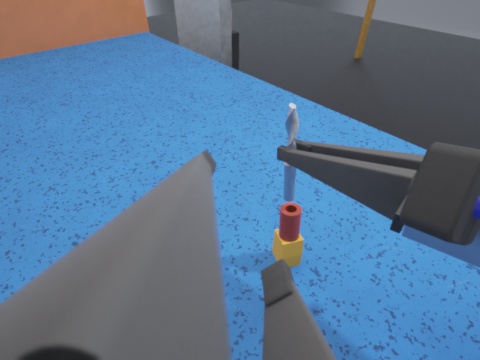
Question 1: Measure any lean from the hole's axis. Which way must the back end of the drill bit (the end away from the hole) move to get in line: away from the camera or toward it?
Away from the camera
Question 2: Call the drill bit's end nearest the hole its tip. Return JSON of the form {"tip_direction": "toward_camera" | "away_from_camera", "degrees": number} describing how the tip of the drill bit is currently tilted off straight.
{"tip_direction": "away_from_camera", "degrees": 4}
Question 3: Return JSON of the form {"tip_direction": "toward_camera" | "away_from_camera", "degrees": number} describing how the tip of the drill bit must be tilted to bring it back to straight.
{"tip_direction": "toward_camera", "degrees": 4}
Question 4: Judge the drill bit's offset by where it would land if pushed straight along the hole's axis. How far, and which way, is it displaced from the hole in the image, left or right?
2.8 mm left
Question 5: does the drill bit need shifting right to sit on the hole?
yes
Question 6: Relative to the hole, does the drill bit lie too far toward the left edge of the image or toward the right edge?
It lies too far toward the left edge.
